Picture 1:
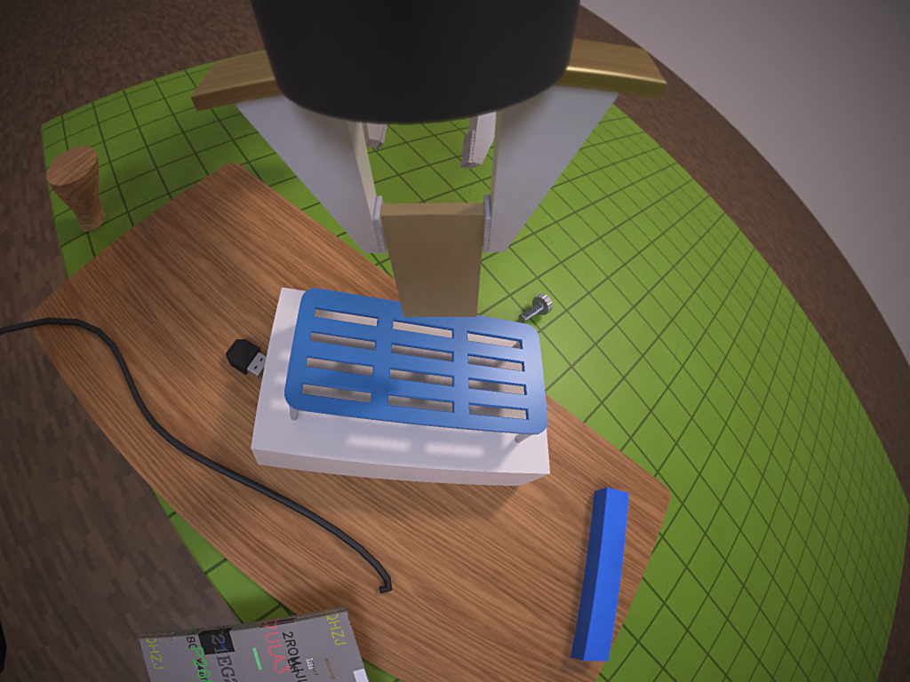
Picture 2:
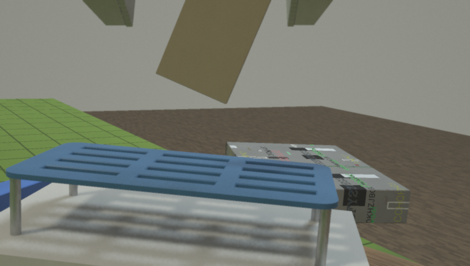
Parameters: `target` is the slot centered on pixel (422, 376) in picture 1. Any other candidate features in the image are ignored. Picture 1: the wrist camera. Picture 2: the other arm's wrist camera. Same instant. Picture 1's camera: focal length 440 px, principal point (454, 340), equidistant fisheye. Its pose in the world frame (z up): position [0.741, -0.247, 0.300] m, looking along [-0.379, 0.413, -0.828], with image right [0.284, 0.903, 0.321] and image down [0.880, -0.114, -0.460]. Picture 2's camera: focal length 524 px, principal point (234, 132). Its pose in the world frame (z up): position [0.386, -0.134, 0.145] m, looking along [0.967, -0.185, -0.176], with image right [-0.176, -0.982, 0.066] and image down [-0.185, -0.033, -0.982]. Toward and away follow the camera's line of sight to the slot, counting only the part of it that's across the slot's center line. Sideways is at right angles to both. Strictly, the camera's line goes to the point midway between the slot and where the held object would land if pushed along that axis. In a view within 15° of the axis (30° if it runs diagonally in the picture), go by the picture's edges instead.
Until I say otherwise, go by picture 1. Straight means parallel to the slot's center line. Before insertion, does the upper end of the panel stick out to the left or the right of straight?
left

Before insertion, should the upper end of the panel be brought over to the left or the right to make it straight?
right

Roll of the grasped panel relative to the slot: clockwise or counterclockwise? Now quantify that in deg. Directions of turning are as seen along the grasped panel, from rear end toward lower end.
0°

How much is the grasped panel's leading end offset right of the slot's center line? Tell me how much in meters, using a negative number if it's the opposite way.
-0.0100

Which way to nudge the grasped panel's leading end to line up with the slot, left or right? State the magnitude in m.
right, 0.0100 m

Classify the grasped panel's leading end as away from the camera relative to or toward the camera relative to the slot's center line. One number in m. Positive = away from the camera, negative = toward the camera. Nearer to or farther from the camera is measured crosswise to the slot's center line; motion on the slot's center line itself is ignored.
+0.0149

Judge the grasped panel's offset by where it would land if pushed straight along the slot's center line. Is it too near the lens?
No

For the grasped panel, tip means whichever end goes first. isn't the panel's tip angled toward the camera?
no

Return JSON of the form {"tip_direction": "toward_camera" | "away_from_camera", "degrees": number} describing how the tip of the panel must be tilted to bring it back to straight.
{"tip_direction": "toward_camera", "degrees": 13}

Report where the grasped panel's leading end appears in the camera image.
(440, 312)

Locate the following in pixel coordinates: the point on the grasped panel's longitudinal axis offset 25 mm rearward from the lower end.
(438, 286)

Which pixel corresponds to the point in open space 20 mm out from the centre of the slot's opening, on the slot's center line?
(432, 362)

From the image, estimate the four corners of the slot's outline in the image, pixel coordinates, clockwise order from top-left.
(390, 367), (453, 376), (453, 385), (389, 377)

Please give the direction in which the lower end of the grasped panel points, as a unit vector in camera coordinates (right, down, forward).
[0.01, 0.41, 0.91]

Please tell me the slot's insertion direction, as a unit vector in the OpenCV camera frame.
[-0.32, 0.46, 0.83]

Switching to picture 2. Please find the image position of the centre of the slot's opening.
(189, 164)

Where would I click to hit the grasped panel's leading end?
(191, 88)

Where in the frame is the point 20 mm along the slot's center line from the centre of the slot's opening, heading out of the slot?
(191, 127)

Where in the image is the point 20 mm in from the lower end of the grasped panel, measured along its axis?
(207, 50)

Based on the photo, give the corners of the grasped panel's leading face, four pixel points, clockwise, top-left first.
(155, 73), (158, 73), (226, 103), (225, 104)

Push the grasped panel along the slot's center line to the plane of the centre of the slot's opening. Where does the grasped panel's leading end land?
(187, 172)

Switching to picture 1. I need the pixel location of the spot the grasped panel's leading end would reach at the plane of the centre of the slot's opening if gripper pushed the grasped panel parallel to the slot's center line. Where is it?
(419, 348)

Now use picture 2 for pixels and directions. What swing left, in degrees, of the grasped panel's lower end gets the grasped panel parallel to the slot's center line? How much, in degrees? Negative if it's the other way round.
-20

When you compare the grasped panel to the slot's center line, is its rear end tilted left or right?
right
